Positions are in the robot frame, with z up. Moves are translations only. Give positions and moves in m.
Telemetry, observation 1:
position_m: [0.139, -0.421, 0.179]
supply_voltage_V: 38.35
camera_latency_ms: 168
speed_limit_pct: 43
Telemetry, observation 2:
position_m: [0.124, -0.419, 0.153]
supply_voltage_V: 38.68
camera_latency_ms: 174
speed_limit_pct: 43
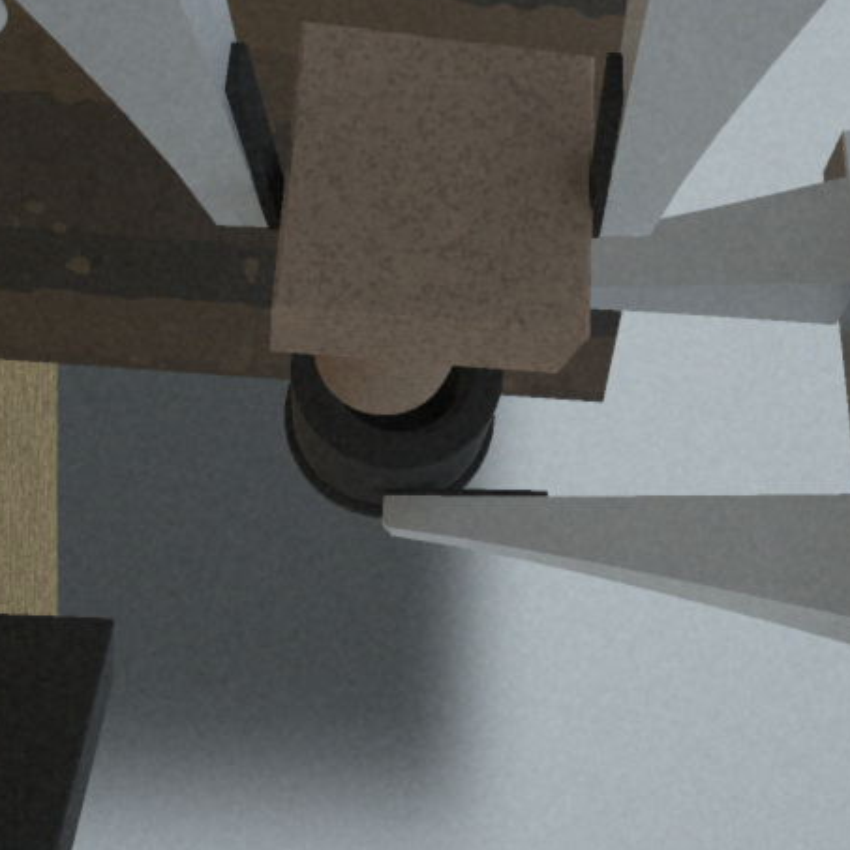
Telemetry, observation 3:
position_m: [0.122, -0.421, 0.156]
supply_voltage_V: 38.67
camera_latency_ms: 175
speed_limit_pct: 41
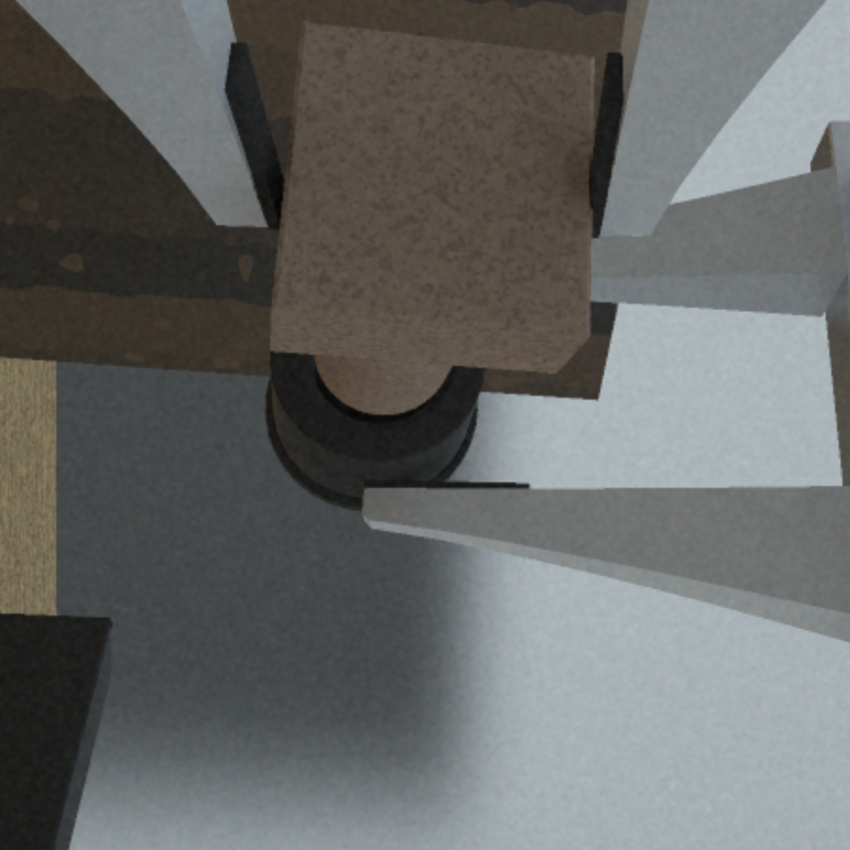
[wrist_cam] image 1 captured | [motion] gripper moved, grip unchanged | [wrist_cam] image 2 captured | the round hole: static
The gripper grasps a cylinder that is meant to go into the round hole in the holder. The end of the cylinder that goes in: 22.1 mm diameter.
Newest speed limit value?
41%
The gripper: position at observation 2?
[0.124, -0.419, 0.153]
